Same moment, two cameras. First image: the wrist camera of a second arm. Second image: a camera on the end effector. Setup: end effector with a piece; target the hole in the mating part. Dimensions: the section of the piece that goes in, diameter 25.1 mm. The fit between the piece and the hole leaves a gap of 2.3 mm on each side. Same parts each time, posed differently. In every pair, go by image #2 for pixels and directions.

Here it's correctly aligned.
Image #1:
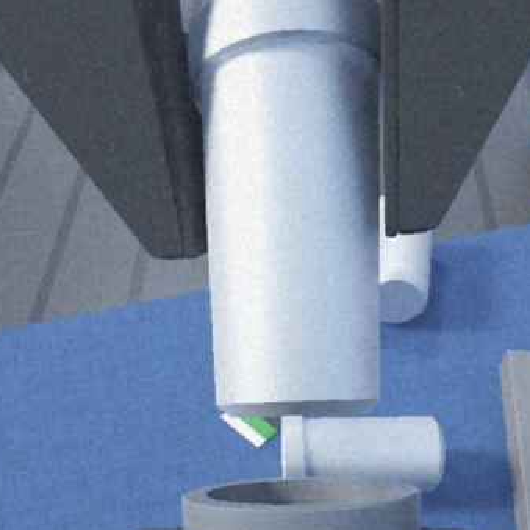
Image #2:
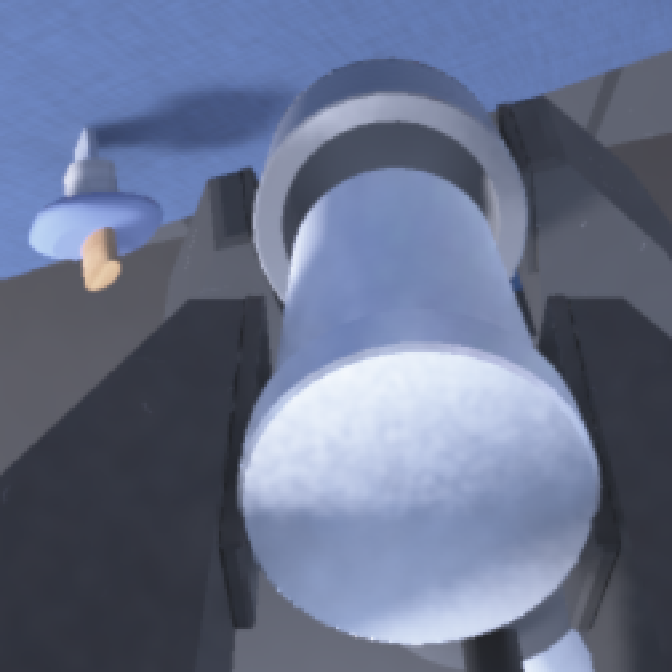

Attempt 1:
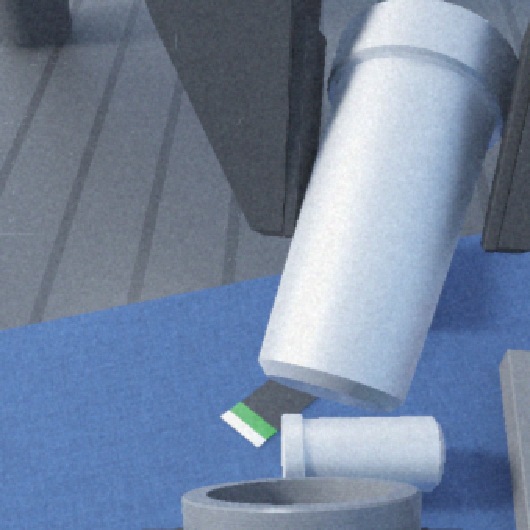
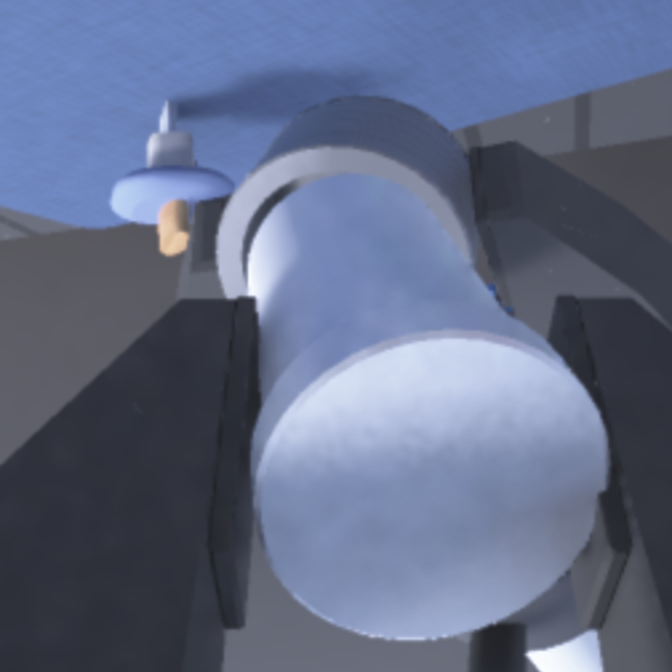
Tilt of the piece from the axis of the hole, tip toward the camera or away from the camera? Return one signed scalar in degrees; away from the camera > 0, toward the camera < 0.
+12
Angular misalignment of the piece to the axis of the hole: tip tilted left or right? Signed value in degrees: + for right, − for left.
-15
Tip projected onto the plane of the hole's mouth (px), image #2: (366, 219)
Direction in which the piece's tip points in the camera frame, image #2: [-0.13, -0.36, 0.92]
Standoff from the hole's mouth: 14.9 mm

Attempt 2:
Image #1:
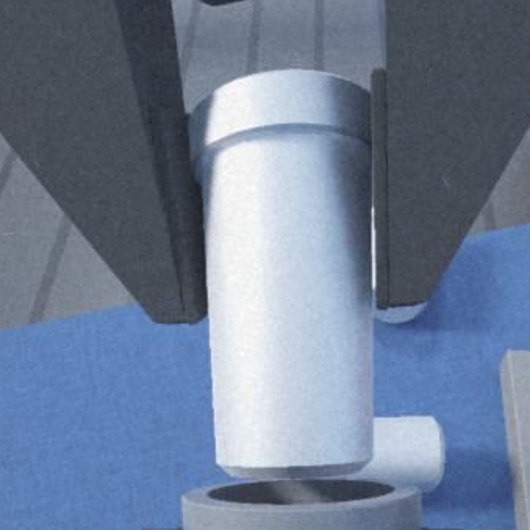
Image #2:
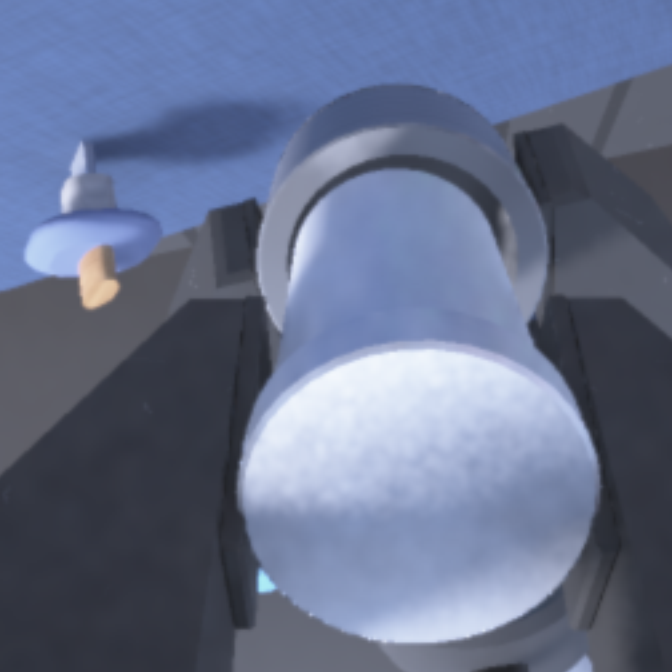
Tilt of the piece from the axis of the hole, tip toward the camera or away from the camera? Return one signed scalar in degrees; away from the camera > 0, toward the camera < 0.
0
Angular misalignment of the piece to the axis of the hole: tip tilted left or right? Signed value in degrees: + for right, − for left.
0
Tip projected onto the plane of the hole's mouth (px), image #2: (393, 253)
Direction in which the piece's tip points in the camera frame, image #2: [0.01, -0.39, 0.92]
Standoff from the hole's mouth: 2.7 mm

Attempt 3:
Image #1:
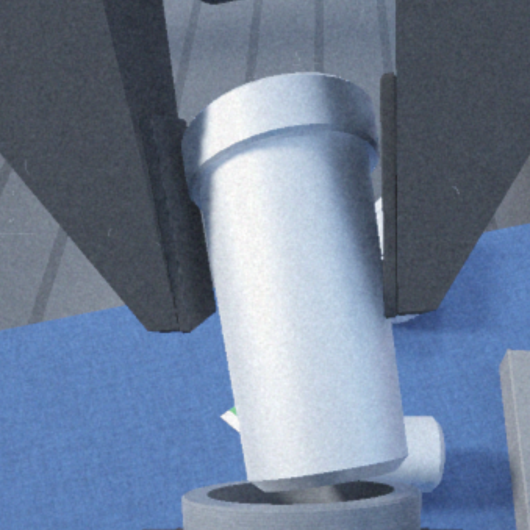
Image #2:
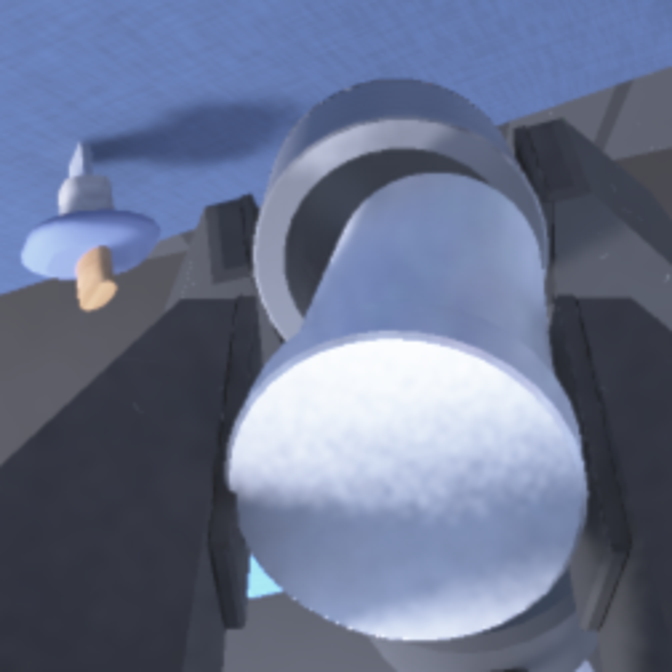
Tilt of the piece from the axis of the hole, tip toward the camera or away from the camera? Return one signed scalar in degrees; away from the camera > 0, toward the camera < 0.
+2
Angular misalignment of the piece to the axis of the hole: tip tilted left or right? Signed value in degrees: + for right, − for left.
+8
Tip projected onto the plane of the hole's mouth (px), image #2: (437, 260)
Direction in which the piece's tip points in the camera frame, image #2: [0.15, -0.37, 0.92]
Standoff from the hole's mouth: 1.6 mm

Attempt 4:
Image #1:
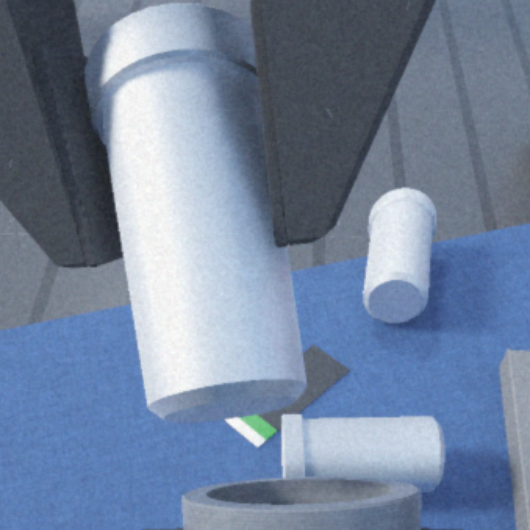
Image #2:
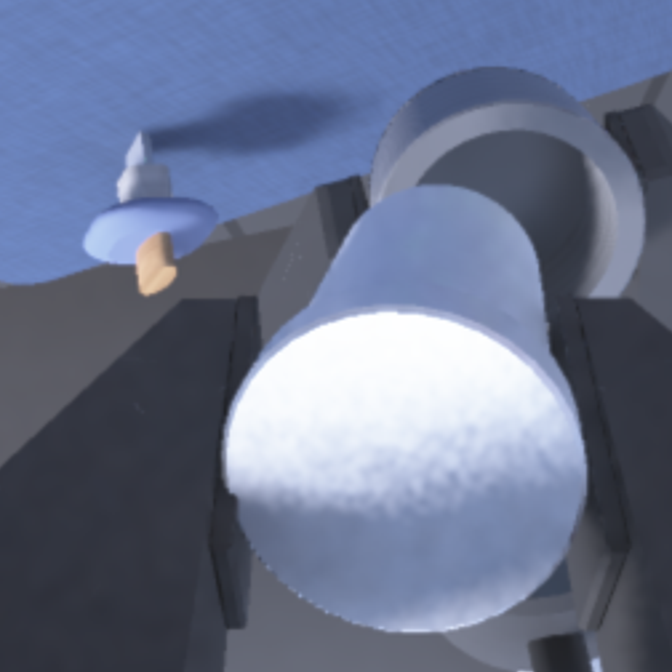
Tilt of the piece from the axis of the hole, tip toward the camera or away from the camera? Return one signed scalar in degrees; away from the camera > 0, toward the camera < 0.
+8
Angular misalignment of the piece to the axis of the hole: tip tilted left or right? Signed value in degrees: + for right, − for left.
+6
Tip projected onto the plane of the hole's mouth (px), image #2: (430, 242)
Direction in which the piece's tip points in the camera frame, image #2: [0.15, -0.30, 0.94]
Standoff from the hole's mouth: 12.8 mm

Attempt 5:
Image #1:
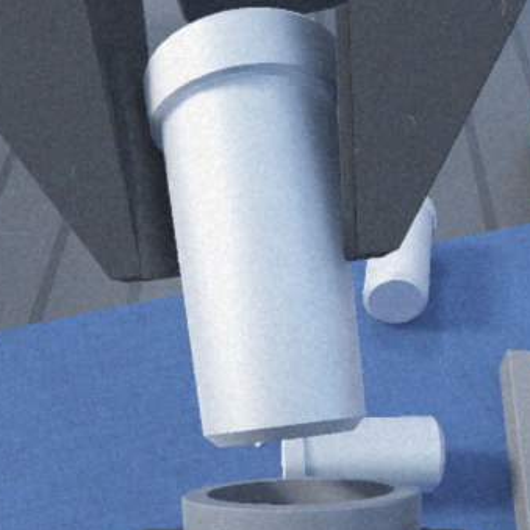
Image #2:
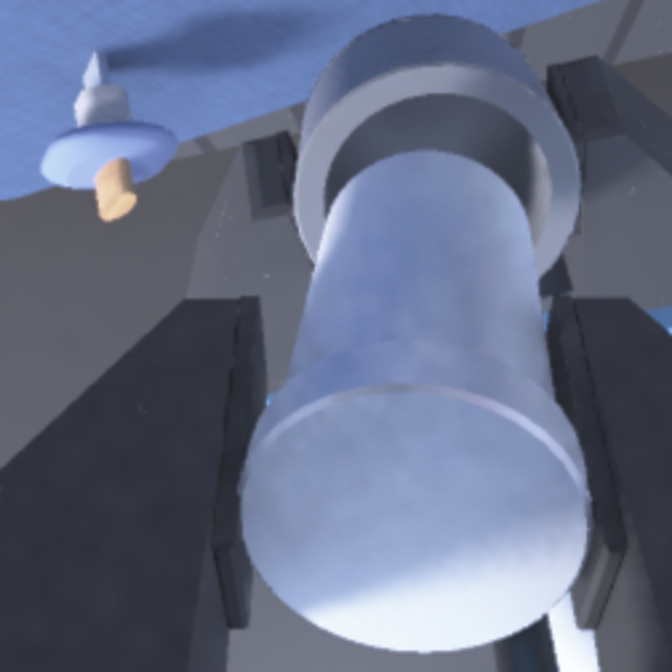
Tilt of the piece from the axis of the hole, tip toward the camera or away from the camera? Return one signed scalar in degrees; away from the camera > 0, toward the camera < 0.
+1
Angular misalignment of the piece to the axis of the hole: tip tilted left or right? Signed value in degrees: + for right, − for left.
+5
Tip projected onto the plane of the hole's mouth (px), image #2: (422, 210)
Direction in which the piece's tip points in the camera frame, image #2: [0.10, -0.49, 0.87]
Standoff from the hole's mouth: 8.2 mm
